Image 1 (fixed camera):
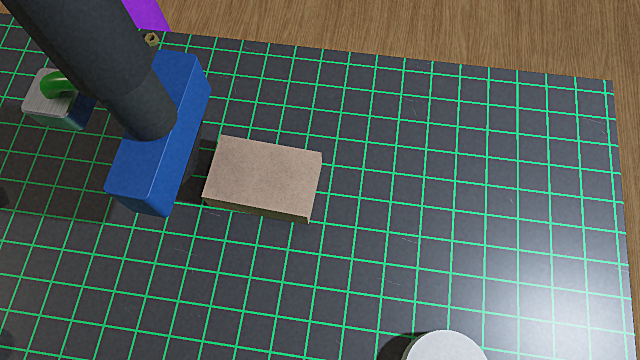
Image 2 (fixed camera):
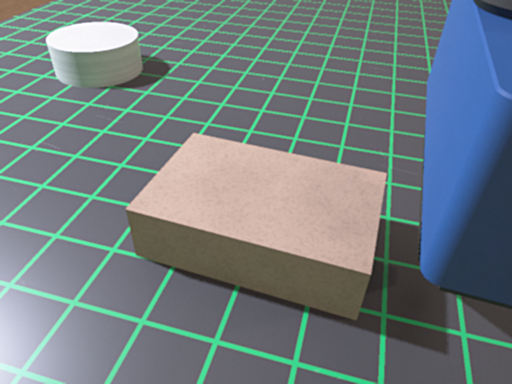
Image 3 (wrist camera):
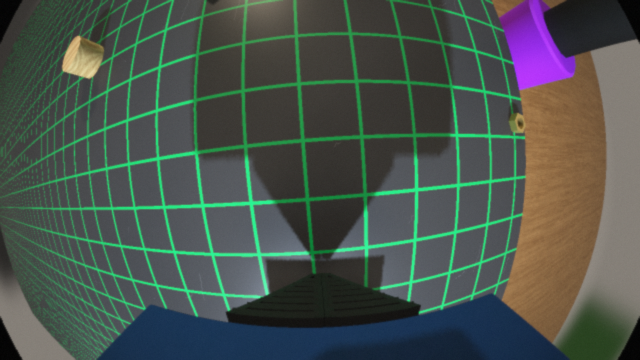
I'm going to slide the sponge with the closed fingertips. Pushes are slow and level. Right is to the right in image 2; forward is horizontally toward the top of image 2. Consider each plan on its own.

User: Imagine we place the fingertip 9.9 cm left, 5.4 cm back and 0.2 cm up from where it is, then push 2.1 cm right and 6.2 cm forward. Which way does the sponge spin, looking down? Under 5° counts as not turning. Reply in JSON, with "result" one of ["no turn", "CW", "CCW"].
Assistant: {"result": "no turn"}

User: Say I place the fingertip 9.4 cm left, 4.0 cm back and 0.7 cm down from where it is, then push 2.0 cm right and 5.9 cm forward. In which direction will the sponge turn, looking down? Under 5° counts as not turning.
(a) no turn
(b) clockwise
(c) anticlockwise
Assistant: a

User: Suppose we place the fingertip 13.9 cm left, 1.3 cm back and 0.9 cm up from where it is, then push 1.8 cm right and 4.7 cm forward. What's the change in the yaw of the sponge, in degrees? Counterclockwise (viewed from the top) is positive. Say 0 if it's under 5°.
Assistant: -25

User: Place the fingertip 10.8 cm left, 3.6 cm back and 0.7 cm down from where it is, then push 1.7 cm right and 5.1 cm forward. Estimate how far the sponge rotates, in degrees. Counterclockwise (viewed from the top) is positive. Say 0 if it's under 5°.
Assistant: -9

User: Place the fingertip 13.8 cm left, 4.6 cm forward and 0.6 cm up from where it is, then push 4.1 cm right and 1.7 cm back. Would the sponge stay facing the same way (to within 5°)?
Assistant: Yes.

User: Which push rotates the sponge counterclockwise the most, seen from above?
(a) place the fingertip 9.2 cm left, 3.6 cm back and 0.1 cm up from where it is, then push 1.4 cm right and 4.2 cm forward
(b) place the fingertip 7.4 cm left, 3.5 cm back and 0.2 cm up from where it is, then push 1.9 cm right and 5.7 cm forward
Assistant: (b)

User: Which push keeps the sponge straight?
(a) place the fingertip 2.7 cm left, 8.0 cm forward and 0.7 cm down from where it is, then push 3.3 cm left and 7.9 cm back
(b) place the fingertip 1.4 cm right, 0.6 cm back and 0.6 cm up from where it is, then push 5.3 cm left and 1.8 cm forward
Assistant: (b)

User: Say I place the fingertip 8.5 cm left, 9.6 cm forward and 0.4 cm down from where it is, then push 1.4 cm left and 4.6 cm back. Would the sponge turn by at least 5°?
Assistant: Yes.
